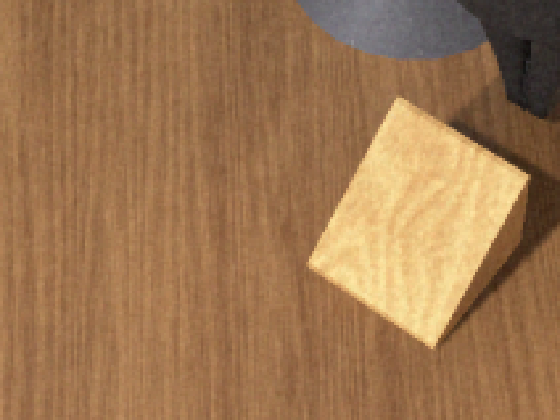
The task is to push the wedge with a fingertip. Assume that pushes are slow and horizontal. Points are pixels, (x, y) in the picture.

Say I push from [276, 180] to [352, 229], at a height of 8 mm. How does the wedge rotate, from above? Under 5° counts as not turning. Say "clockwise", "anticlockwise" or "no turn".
anticlockwise
